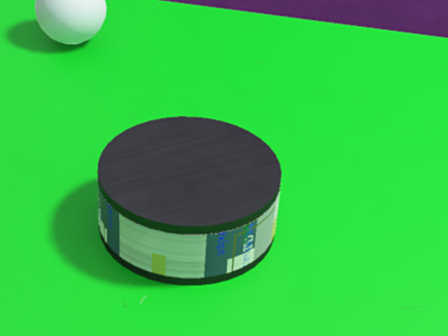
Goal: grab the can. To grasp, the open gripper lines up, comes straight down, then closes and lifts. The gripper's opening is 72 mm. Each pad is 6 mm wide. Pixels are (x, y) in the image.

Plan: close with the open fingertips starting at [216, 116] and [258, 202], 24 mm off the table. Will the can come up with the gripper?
No.
